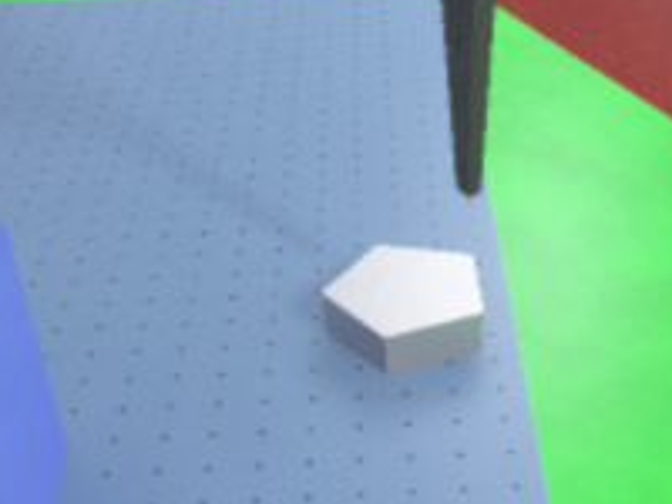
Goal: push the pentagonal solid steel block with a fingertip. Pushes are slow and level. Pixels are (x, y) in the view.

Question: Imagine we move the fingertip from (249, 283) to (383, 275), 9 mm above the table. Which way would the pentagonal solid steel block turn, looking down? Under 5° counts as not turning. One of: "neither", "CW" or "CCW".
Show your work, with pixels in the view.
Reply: In the view, it goes mostly right.
The center of mass is at (408, 306).
The push's line passes above the center of mass.
Pushing right, above the center of mass, turns it clockwise.
Answer: CW
